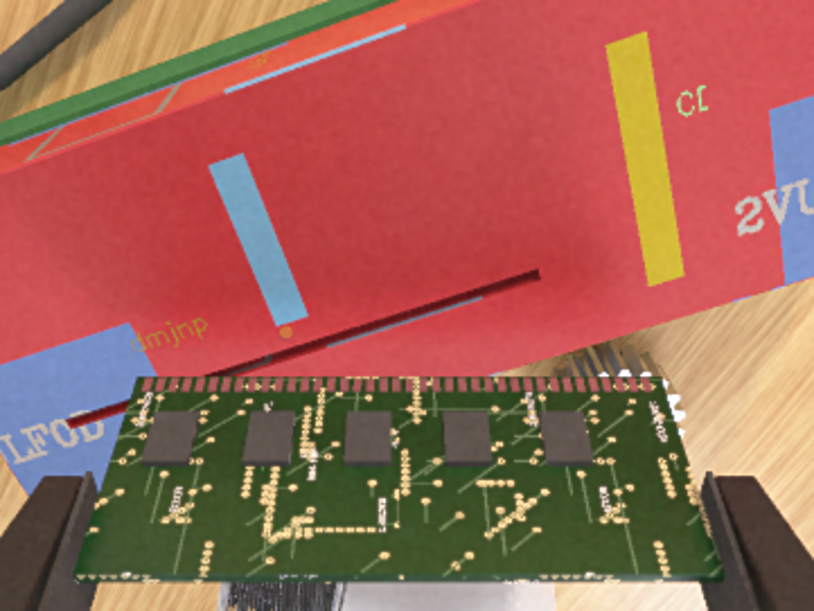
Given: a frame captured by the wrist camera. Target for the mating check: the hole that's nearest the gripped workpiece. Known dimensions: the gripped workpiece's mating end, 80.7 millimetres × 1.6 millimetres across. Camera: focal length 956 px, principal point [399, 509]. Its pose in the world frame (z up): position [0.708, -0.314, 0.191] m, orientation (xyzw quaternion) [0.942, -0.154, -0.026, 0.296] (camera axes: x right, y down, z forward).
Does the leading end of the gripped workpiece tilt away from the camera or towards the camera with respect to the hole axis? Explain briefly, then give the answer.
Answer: Leading end at [399, 380]
30 mm back along its center line: [399, 516]
If it were straight, that would be at [408, 485]
The difference has a component of 33.3 px away from the camera
At about 6.36 px/mm, that's 33.3 / 6.36 = 5.2 mm
Its tail end leans asin(5.2 / 30) = 10° that way, so its leading end points towards the camera
Answer: Towards

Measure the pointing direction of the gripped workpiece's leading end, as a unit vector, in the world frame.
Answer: [0.09, 0.15, -0.98]

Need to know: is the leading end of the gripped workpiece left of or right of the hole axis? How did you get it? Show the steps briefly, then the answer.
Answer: Leading end at [399, 380], hole at [294, 352]
Gap along the axis ≈ 8.7 mm
Pushed straight in, it lands at [396, 355]
Its miss has a component of 102.1 px right
Scale that way ≈ 6.2 px/mm
Offset = 102.1 / 6.2 = 16.5 mm
Answer: Right

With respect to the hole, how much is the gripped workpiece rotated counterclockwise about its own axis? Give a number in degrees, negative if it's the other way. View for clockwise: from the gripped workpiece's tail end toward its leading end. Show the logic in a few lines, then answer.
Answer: Across its leading end, its midline runs from [150, 380] to [648, 380]
Matched to the hole, that would run from [174, 437] to [650, 315]
So it's rolled about 18° clockwise
Answer: -18

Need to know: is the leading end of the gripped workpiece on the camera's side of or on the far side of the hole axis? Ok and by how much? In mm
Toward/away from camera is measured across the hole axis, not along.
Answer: Far side, 0.3 mm

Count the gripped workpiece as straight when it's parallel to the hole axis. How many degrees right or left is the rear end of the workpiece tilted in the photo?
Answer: 2° left.

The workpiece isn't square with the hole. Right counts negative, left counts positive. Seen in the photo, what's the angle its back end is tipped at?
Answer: 2°

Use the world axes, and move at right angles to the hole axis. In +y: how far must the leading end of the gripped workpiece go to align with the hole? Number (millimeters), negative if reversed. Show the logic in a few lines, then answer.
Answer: Move right ≈ -16.5 mm, along [0.94, -0.34, 0.00]
Move away from the camera ≈ -0.3 mm, along [-0.34, -0.94, 0.00]
y: -16.5 × -0.34 + -0.3 × -0.94 = 5.9 mm
Answer: 5.9

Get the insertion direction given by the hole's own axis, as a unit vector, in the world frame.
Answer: [0.00, 0.00, -1.00]

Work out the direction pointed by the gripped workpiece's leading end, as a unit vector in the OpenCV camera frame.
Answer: [0.00, -0.70, 0.71]
